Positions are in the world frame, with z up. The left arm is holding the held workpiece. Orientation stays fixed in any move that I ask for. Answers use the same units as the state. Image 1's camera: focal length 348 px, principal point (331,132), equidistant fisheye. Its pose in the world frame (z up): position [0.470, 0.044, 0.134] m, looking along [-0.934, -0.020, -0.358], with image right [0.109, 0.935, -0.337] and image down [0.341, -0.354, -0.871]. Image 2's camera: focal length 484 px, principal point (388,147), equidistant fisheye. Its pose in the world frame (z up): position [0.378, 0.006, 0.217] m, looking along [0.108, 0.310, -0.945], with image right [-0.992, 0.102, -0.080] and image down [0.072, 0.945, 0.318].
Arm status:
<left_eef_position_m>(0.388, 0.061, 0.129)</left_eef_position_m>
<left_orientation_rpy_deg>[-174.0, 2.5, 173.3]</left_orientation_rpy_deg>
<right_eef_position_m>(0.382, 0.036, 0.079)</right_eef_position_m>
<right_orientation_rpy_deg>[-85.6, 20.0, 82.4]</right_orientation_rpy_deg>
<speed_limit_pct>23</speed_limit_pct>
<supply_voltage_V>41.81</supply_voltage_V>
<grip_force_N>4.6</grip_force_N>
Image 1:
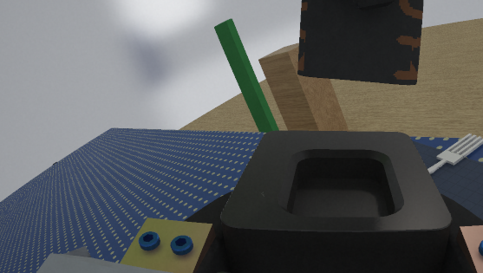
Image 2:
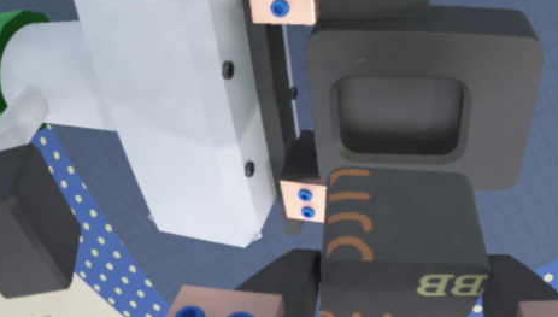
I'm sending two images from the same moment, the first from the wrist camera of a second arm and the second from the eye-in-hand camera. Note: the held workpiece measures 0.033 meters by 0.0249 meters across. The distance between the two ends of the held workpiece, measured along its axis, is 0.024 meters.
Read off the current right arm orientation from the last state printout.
[-85.6, 20.0, 82.4]
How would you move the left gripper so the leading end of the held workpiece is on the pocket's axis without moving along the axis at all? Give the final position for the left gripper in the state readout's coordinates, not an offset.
(0.387, 0.057, 0.130)
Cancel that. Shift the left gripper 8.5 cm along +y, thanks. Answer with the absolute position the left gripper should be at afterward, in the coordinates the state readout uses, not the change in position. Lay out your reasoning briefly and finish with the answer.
Now at (0.388, 0.061, 0.129)
Move by (0.000, 0.085, 0.000)
x: 0.388 + 0.000 = 0.388
y: 0.061 + 0.085 = 0.146
z: 0.129 + 0.000 = 0.129
=> (0.388, 0.146, 0.129)
